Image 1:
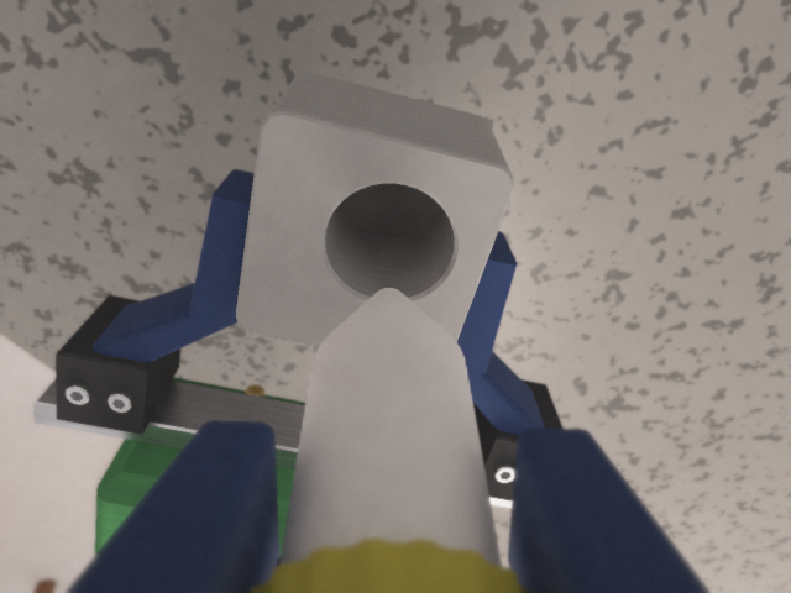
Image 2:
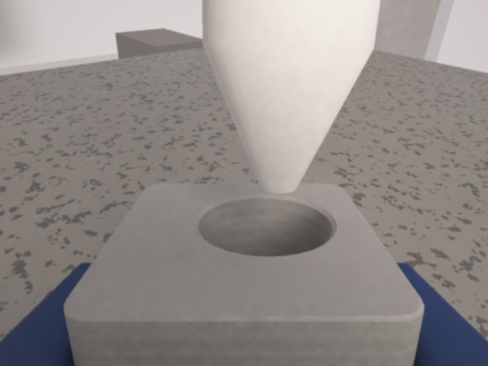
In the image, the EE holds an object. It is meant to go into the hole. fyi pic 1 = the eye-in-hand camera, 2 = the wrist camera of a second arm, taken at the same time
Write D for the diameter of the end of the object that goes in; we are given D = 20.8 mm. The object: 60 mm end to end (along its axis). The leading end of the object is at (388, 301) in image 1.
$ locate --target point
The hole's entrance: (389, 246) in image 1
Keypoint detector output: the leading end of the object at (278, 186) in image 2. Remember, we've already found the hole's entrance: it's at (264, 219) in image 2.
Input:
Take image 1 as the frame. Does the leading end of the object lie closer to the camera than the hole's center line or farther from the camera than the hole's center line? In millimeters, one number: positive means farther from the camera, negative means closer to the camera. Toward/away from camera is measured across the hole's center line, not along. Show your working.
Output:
Image 1: leading end at (388, 301), hole at (389, 246)
Image 2: leading end at (278, 186), hole at (264, 219)
Let g be the gap along the axis, d the offset away from image 1's camera, and s the offset to the right in image 1
s ≈ 0.2 mm
In image 1 it looks 8.8 mm out along the axis: 0.45 g + 0.89 d = 8.8
In image 2 it looks 4.7 mm out along the axis: 0.9 g - 0.41 d + 0.11 s = 4.7
Solving: g = 7.9 mm, d = 5.9 mm
Answer: 5.9
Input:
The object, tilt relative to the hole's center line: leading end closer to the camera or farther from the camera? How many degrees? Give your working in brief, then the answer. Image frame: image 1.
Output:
If it were straight, the object would be seen about 32° from end-on
It's seen about 33° from end-on
Its tail end leans 33 - 32 = 1° farther from the camera, so its leading end points closer to the camera
Answer: Closer, 1 degree
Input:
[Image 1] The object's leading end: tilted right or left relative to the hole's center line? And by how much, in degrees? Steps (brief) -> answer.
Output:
Leading end at (388, 301)
30 mm back along its center line: (389, 437)
If it were straight, that would be at (384, 436)
The difference has a component of 5.6 px right
At about 8.47 px/mm, that's 5.6 / 8.47 = 0.7 mm
Its tail end leans asin(0.7 / 30) = 1° that way, so its leading end points left
Answer: Left, 1 degree
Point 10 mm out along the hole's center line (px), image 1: (388, 276)
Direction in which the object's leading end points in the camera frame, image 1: [-0.01, -0.53, 0.85]
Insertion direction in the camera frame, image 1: [0.01, -0.52, 0.85]
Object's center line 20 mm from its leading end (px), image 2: (286, 34)
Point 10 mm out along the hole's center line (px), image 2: (266, 160)
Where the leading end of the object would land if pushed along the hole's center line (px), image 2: (276, 236)
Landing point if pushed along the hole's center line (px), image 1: (389, 277)
